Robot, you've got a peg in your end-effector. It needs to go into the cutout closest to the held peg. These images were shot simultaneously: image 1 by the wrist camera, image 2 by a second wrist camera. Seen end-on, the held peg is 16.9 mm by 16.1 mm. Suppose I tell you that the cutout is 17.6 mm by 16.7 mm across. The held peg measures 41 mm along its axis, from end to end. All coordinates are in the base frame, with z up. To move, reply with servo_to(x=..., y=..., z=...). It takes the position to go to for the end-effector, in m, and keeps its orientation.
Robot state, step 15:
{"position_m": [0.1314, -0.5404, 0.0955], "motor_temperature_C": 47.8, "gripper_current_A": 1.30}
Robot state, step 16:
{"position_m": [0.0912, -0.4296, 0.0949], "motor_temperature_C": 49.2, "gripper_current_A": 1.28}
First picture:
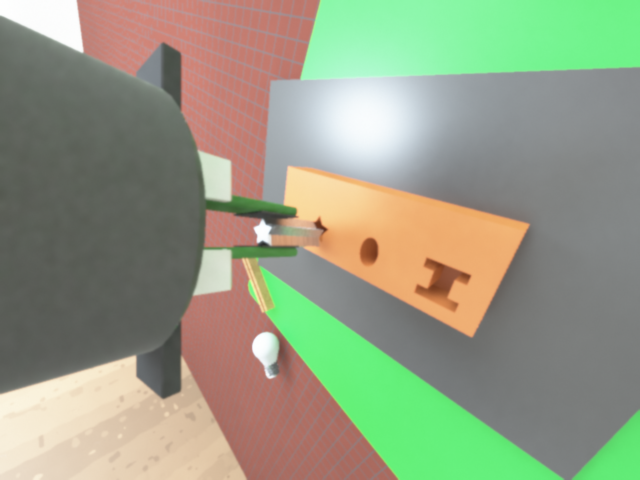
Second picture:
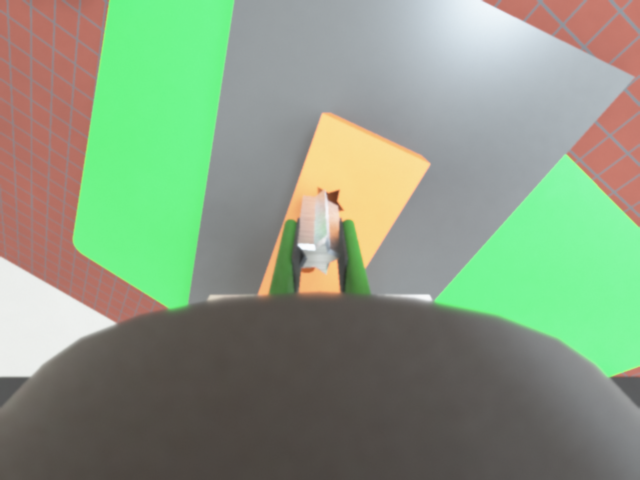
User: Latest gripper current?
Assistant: 1.28 A
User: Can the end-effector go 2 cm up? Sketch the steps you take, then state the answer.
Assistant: Now at [0.0912, -0.4296, 0.0949]
Move by [0.0000, 0.0000, 0.0200]
x: 0.0912 + 0.0000 = 0.0912
y: -0.4296 + 0.0000 = -0.4296
z: 0.0949 + 0.0200 = 0.1149
So: servo_to(x=0.0912, y=-0.4296, z=0.1149)
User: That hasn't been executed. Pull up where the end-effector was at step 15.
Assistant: [0.1314, -0.5404, 0.0955]
